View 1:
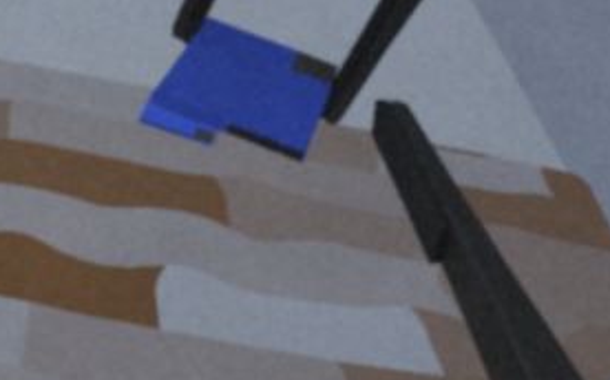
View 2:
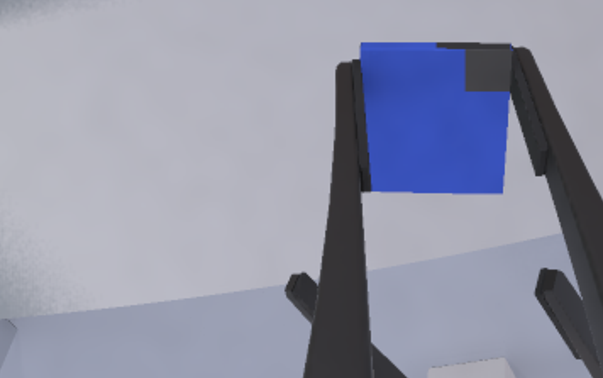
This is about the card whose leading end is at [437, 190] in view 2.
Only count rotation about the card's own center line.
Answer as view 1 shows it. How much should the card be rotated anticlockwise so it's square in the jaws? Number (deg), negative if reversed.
-9
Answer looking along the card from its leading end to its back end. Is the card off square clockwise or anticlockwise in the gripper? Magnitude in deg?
9 degrees anticlockwise
